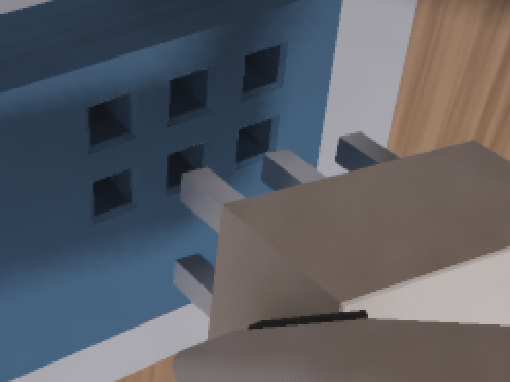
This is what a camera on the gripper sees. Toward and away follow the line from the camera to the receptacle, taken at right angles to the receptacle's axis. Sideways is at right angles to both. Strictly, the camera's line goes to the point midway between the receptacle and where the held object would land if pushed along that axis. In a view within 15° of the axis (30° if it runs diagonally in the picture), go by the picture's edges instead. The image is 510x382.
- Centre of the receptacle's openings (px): (189, 133)
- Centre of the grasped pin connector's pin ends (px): (268, 206)
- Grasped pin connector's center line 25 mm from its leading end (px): (396, 308)
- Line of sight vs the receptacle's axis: 48.0°
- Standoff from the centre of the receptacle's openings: 18.9 mm
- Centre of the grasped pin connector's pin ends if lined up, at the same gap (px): (268, 210)
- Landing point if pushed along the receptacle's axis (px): (188, 129)

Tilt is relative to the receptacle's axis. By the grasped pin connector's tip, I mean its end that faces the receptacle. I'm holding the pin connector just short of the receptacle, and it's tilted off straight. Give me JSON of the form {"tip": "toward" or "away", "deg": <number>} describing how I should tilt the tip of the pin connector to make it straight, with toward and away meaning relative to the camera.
{"tip": "toward", "deg": 5.4}

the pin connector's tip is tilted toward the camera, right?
no

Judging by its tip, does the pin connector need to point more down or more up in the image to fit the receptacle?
up

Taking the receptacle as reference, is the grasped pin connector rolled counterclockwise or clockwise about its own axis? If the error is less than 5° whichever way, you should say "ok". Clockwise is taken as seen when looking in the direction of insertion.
Clockwise

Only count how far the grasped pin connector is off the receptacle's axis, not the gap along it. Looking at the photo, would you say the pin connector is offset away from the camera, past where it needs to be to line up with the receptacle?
No
